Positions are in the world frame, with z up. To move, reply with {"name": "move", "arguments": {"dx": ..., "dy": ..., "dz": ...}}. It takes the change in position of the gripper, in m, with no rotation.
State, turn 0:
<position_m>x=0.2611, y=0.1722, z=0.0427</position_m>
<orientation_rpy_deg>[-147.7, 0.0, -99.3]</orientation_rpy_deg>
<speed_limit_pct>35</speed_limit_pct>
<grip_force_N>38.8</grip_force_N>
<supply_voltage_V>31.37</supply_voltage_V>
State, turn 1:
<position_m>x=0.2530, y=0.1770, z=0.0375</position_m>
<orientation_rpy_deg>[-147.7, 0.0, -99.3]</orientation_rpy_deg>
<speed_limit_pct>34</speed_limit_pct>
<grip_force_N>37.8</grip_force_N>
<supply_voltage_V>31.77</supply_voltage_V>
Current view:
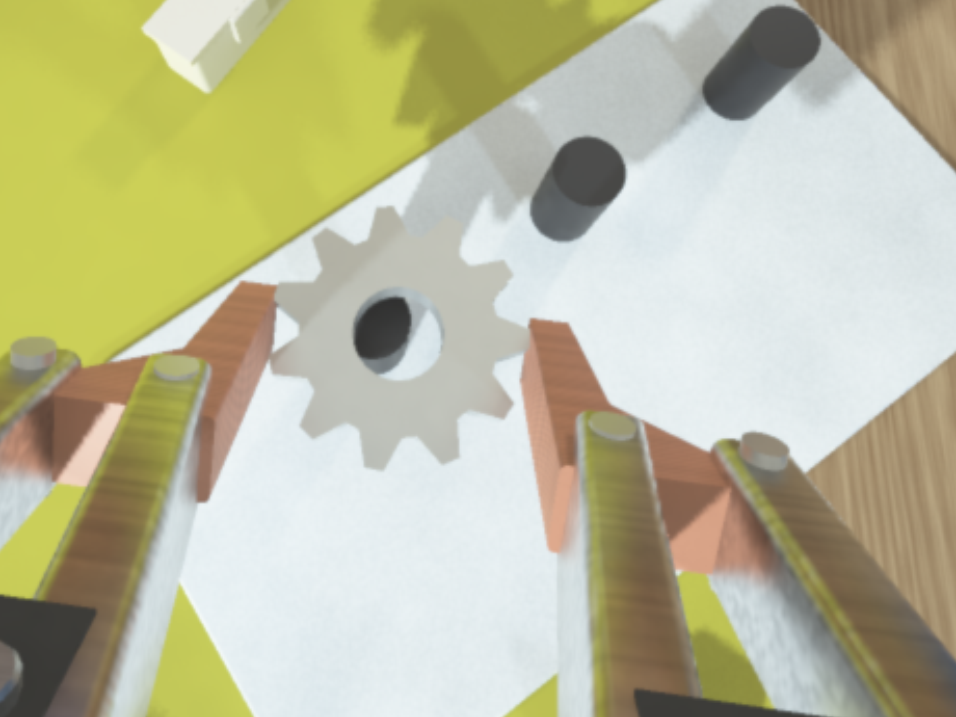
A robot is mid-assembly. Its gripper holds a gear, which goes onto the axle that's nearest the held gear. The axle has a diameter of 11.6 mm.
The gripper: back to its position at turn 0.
{"name": "move", "arguments": {"dx": 0.0081, "dy": -0.0048, "dz": 0.0052}}

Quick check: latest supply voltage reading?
31.77 V
